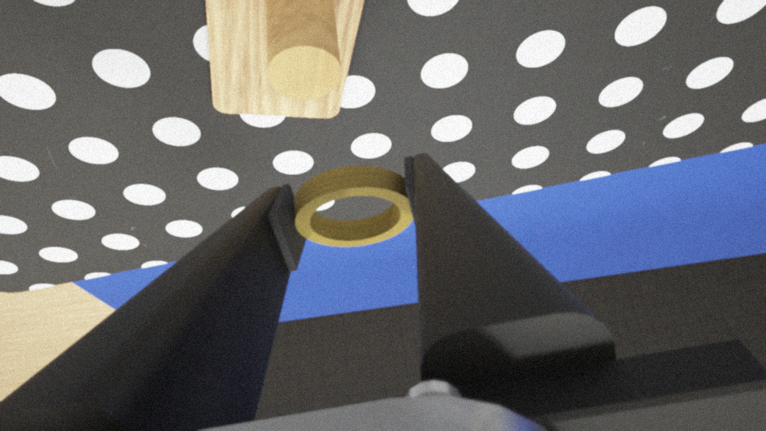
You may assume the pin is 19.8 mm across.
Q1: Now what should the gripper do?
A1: Move the held collar 9.3 mm to the left. Then slide it straight on.
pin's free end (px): [304, 74]
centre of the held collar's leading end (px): [353, 198]
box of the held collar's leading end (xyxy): [294, 164, 410, 226]
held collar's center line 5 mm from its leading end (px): [355, 216]
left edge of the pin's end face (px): [267, 76]
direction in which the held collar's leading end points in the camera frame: [-0.12, -0.87, 0.49]
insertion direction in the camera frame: [-0.12, -0.87, 0.49]
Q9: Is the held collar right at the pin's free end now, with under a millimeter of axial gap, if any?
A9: no
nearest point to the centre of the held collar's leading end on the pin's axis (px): [313, 201]
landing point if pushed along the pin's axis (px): [339, 73]
